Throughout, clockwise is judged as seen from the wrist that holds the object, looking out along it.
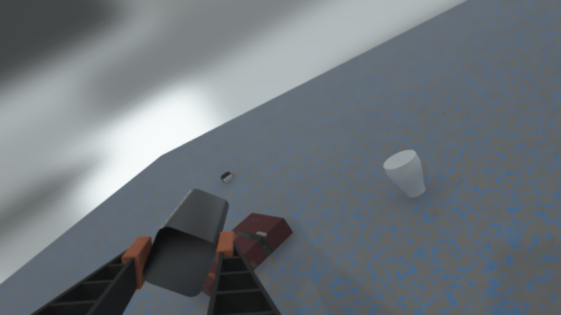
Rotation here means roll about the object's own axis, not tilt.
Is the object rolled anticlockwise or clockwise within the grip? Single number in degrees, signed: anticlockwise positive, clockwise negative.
-25

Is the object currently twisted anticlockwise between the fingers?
no
